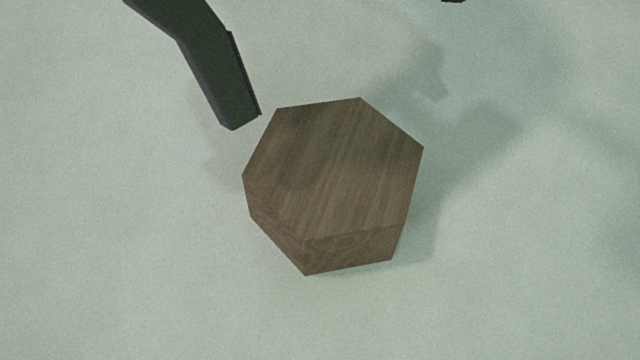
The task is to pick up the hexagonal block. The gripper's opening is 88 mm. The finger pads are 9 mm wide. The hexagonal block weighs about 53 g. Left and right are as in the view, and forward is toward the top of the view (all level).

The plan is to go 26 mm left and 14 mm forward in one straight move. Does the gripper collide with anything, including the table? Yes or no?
No
